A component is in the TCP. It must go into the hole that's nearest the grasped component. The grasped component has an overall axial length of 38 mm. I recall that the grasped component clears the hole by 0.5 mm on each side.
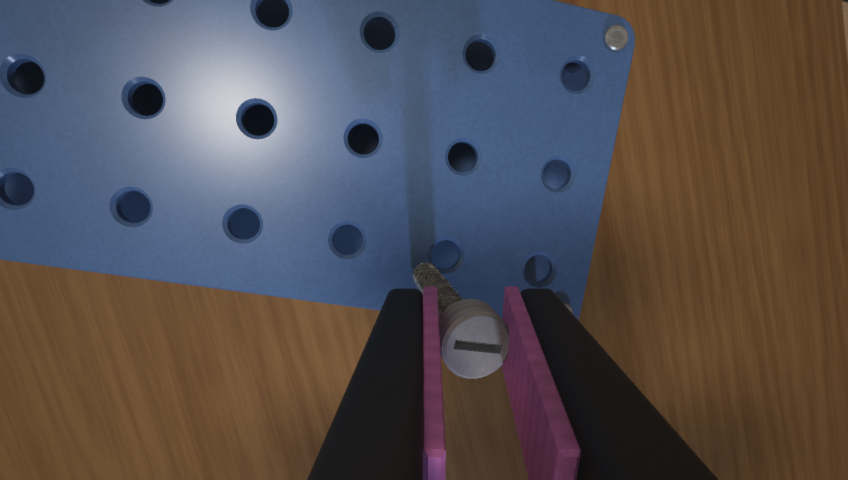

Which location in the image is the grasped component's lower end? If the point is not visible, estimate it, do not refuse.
[424, 274]
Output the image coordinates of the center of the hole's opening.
[446, 255]
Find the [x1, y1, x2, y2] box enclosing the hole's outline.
[431, 240, 461, 270]
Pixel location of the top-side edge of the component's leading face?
[425, 262]
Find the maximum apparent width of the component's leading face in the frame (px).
25 px
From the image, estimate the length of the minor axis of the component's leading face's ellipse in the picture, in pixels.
23 px
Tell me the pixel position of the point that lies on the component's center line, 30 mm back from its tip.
[463, 326]
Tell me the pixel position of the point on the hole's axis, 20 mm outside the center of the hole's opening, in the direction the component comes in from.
[464, 270]
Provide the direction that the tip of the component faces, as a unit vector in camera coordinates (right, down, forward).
[-0.22, -0.23, 0.95]
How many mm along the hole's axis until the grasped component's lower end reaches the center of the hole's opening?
Unclear when looking along the axis: roughly 0 to 6 mm. A look from the side would help.
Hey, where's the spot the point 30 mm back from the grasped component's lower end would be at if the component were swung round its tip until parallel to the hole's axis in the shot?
[446, 307]
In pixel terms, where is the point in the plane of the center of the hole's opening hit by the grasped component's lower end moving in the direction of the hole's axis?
[424, 273]
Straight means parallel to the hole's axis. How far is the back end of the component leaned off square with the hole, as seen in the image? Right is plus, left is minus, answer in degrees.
6°
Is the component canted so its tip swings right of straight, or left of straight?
Left
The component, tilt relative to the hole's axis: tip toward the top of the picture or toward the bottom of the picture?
Up
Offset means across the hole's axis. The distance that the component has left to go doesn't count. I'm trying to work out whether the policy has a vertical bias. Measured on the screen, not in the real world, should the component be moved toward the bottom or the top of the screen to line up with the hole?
Top
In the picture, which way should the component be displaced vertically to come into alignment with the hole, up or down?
Up
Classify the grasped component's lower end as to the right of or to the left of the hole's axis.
Left
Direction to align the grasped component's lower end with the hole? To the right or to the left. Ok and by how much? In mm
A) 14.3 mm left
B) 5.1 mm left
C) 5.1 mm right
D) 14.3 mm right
C
